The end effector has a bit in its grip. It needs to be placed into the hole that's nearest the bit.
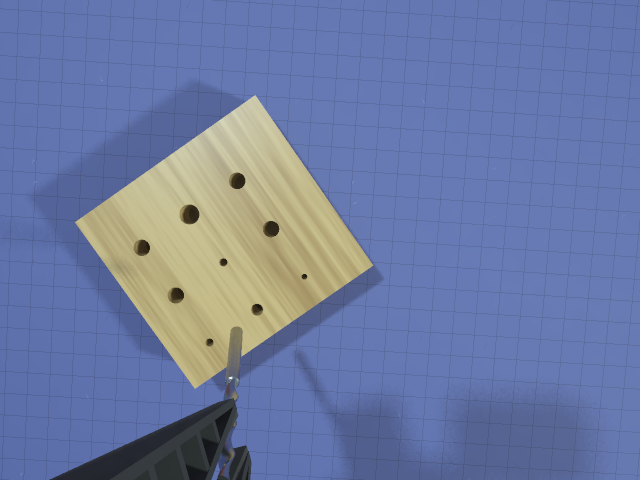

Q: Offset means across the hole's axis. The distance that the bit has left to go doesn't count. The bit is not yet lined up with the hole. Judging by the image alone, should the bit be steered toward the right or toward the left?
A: Toward the right
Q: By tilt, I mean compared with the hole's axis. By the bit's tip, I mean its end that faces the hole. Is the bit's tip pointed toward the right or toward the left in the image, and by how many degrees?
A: Toward the left, 6°
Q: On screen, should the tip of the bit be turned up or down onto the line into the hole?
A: down
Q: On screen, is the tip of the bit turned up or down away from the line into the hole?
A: up
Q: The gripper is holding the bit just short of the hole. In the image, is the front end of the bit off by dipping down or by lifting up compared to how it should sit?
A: up
